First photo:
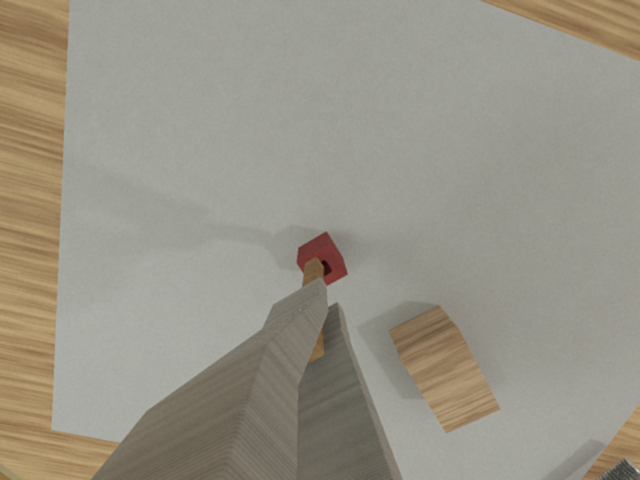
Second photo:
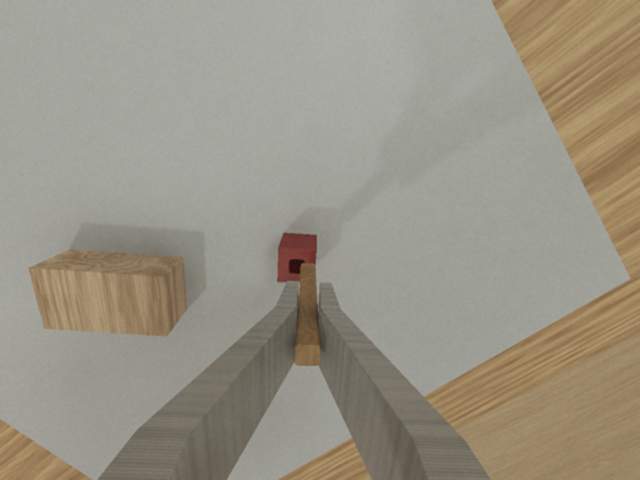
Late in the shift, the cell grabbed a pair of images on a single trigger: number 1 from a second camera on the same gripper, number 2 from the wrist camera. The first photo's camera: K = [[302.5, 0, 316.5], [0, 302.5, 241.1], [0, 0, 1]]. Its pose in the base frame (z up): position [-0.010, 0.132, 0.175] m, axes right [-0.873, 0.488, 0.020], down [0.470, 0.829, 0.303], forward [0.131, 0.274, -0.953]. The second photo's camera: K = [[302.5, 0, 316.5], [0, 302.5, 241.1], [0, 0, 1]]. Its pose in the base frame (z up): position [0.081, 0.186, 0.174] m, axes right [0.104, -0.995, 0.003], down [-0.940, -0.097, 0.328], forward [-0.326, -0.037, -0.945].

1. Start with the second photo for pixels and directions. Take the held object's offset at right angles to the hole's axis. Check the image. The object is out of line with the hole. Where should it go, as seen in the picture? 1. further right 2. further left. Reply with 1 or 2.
2
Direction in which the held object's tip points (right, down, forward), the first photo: [0.02, -0.31, 0.95]
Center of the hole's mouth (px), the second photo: (296, 266)
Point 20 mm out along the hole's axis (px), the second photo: (294, 283)
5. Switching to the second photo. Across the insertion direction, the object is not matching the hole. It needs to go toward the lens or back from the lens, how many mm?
Back from the lens, 2 mm.
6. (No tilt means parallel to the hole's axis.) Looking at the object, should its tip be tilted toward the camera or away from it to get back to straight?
toward
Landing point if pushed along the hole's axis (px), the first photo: (314, 261)
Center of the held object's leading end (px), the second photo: (308, 270)
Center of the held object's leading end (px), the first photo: (314, 266)
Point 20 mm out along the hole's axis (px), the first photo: (324, 285)
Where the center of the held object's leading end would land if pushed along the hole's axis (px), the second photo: (308, 264)
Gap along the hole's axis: 7 mm
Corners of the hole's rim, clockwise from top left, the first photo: (311, 266), (325, 258), (333, 271), (319, 279)
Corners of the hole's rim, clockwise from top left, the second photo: (288, 258), (305, 259), (304, 274), (288, 273)
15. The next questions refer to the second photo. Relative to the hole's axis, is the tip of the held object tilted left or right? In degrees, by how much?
1° left
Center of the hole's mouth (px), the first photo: (322, 269)
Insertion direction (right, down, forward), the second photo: [0.00, -0.33, 0.94]
